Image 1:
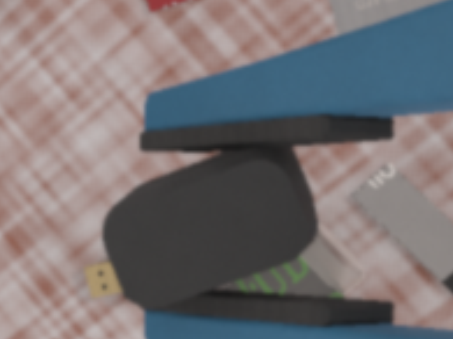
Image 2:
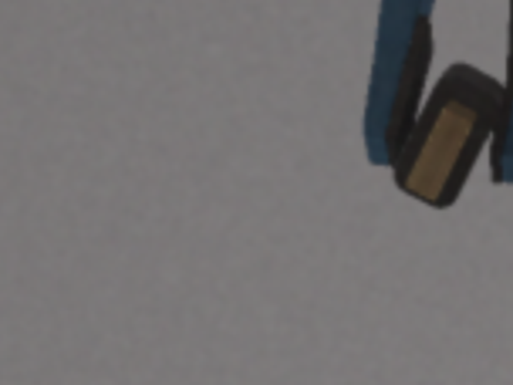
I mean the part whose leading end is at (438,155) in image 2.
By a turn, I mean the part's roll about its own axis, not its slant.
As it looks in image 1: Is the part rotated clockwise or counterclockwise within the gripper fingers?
counterclockwise
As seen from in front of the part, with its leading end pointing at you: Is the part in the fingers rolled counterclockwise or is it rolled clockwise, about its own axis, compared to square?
clockwise
